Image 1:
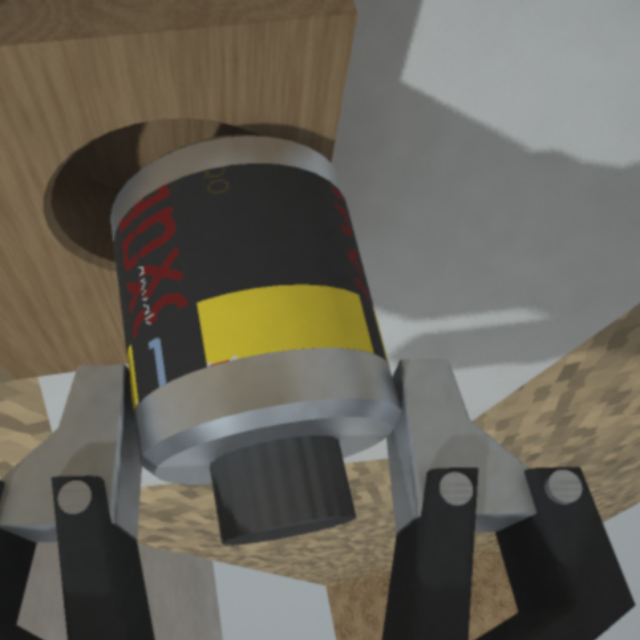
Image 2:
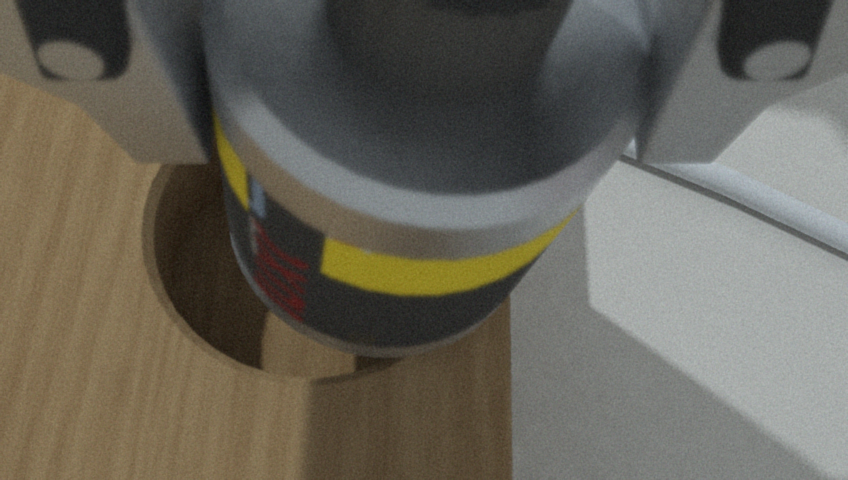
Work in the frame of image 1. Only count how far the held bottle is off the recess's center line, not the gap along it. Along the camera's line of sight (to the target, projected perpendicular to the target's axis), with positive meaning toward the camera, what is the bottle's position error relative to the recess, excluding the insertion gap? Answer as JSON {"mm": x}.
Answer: {"mm": 1.3}
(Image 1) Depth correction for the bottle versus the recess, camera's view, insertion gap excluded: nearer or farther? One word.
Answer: farther
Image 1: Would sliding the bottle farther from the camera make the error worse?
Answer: No
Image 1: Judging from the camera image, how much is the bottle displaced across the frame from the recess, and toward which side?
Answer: 9.4 mm toward the right
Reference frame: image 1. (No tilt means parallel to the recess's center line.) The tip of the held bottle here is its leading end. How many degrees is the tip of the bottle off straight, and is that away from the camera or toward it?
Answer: 3°, toward the camera
